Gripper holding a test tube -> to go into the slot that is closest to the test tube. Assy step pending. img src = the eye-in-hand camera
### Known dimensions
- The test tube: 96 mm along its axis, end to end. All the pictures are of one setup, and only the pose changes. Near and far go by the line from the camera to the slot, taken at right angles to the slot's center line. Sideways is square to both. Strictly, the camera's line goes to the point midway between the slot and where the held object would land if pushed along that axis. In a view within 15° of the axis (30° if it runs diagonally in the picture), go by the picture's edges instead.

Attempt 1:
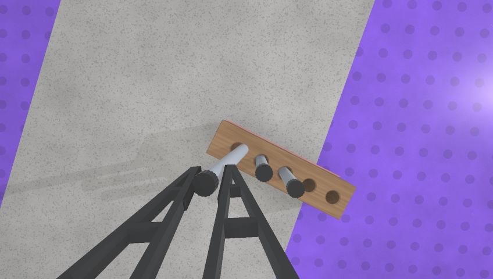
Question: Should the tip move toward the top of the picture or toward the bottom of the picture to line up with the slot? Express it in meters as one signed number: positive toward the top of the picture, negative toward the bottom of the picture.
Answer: -0.0006

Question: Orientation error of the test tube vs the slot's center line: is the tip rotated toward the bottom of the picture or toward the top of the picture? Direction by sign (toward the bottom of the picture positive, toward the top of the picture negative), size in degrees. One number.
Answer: -5

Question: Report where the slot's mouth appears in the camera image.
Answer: (237,149)

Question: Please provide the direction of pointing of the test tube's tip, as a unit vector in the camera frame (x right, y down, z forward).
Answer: [0.17, -0.13, 0.98]

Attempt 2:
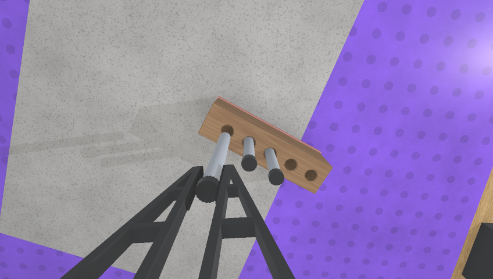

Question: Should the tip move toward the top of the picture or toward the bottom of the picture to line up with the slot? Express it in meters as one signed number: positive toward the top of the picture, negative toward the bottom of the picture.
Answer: 0.0000

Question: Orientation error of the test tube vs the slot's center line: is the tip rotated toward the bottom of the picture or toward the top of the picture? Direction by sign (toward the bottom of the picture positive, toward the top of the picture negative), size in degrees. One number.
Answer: 0

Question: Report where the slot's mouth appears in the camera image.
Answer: (226,131)

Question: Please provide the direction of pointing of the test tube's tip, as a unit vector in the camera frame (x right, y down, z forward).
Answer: [0.00, -0.26, 0.96]

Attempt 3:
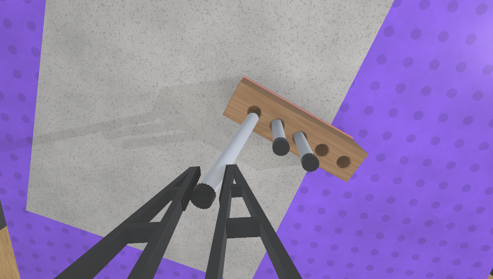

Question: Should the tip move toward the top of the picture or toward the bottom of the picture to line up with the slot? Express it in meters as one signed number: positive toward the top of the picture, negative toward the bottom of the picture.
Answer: +0.0006

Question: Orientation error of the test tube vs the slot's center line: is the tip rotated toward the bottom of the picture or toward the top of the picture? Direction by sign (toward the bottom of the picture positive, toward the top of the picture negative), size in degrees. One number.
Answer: -11

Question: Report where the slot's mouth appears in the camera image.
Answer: (253,113)

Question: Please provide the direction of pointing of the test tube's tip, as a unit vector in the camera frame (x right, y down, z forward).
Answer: [0.28, -0.47, 0.84]

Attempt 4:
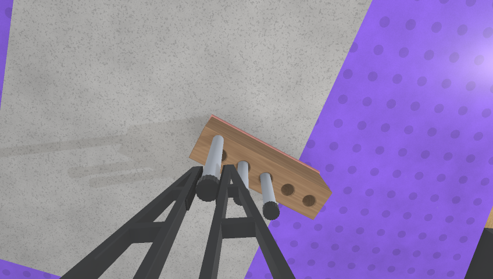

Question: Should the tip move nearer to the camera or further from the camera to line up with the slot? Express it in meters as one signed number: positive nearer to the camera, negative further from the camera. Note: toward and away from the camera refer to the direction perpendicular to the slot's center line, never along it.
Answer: -0.0130

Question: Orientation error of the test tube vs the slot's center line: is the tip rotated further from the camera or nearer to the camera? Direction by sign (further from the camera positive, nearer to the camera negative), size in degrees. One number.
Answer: +3

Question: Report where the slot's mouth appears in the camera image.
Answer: (219,155)

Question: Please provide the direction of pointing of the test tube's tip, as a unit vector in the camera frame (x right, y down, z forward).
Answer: [-0.06, -0.23, 0.97]

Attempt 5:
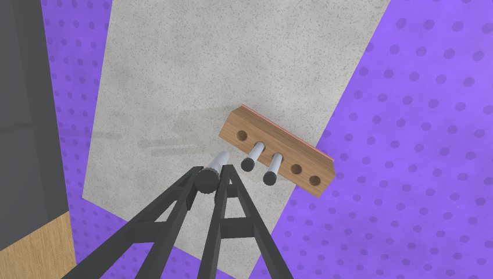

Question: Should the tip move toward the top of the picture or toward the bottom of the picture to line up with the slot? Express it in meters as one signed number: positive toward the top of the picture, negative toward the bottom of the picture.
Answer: +0.0006

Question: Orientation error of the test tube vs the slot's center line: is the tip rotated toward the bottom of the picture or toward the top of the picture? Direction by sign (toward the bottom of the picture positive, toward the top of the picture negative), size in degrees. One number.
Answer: +13

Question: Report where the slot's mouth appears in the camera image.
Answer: (241,136)

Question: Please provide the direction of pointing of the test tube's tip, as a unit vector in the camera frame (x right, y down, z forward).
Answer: [-0.01, -0.05, 1.00]

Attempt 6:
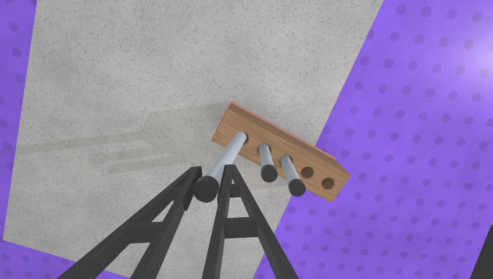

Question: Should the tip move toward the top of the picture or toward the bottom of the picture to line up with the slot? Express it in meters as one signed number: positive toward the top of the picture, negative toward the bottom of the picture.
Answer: -0.0047

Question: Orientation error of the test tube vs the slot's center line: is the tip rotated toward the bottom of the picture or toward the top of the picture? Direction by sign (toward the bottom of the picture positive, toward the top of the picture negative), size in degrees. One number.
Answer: 0

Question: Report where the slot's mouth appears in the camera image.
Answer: (241,138)

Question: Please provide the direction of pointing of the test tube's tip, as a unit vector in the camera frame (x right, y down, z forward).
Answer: [0.15, -0.27, 0.95]

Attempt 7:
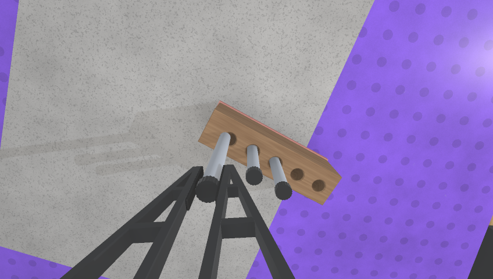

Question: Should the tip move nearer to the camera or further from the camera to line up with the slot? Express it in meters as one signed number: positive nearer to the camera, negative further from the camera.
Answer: -0.0019

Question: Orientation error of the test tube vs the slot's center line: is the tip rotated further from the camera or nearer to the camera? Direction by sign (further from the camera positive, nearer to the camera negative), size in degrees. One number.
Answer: 0

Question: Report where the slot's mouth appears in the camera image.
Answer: (229,139)

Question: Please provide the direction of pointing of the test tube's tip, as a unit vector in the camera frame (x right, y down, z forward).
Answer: [0.00, -0.26, 0.96]

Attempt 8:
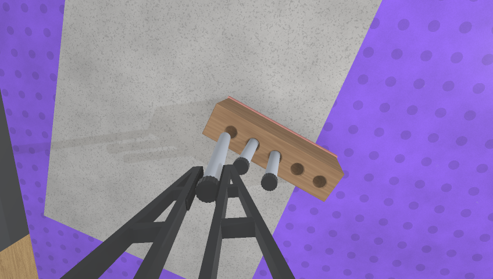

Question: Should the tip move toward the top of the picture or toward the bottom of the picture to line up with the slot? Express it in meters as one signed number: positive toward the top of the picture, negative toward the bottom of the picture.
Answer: 0.0000

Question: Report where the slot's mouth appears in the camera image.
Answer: (230,132)

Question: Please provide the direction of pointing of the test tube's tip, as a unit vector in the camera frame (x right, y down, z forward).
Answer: [0.00, -0.26, 0.96]
